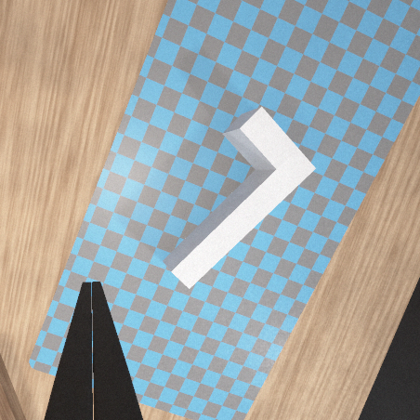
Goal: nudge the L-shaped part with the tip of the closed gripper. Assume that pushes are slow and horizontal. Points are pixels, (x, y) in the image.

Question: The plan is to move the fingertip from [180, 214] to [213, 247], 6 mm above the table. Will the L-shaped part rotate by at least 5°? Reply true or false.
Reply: true
